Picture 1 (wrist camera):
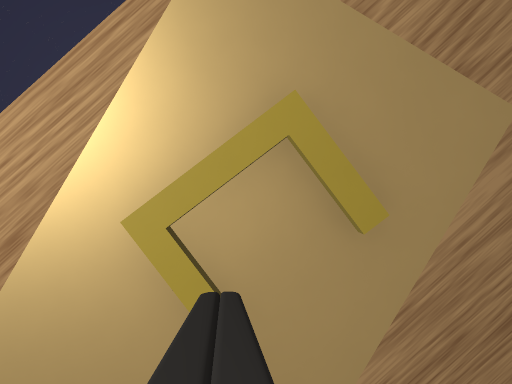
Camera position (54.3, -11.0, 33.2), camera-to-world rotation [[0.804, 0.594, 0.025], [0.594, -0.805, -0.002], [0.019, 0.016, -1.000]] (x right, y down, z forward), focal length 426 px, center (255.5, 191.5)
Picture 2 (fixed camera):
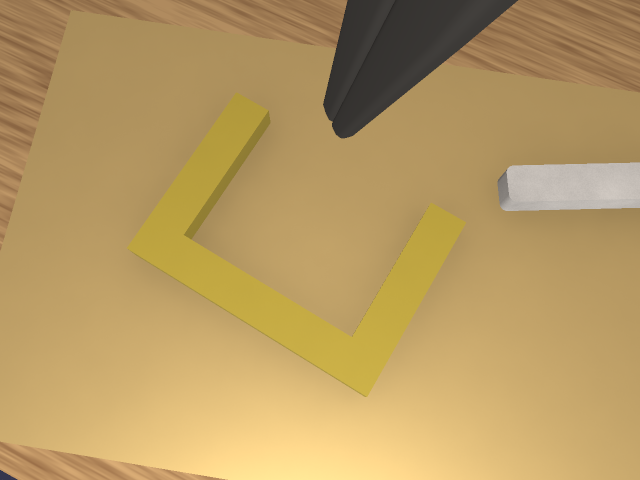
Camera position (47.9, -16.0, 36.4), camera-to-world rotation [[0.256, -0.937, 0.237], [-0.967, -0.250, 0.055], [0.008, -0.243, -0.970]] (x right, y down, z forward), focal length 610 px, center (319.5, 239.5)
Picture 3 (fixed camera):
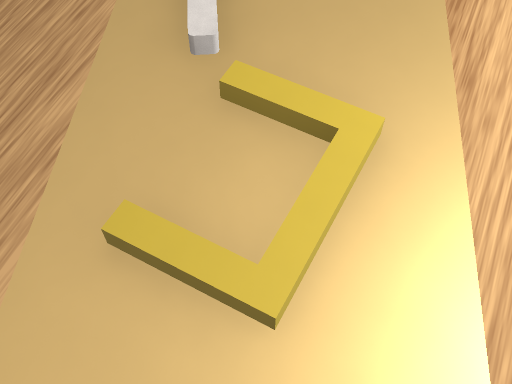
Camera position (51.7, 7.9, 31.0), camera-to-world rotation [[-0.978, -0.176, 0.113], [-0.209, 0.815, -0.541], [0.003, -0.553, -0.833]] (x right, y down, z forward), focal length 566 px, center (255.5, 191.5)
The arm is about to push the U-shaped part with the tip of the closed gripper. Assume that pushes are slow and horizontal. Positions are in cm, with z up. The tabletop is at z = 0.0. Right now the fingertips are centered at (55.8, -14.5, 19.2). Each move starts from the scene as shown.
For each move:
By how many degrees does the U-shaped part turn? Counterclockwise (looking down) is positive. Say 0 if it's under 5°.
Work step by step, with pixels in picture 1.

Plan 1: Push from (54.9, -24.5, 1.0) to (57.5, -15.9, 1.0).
Center of mass: (243, 201)
Path: (148, 333) to (243, 261)
Looking along the push, its line passes 3.6 cm right of the center of mass.
Pushing on the right turns it counterclockwise.
Answer: 14

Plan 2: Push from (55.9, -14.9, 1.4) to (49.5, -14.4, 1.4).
Center of mass: (243, 201)
Path: (233, 239) to (168, 183)
Looking along the push, its line passes 2.6 cm left of the center of mass.
Pushing on the left turns it clockwise.
Answer: -12

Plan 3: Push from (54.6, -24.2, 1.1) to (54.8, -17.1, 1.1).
Center of mass: (243, 201)
Path: (147, 327) to (205, 253)
Looking along the push, its line passes 0.1 cm right of the center of mass.
That leaves almost no lever to turn it.
Answer: 0

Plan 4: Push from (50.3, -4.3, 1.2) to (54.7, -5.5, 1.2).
Center of mass: (243, 201)
Path: (258, 81) to (295, 129)
Looking along the push, its line passes 6.4 cm left of the center of mass.
Pushing on the left turns it clockwise.
Answer: -13

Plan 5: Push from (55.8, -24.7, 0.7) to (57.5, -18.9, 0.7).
Center of mass: (243, 201)
Path: (156, 340) to (219, 292)
Looking along the push, its line passes 4.5 cm right of the center of mass.
Pushing on the right turns it counterclockwise.
Answer: 8
